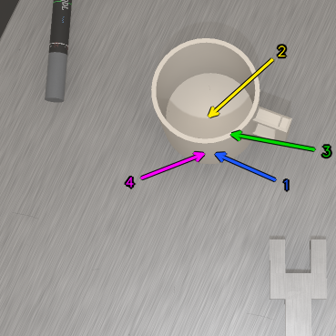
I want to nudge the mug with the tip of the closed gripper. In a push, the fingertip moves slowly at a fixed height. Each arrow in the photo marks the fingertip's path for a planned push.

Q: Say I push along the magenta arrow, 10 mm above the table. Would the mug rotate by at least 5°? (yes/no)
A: yes
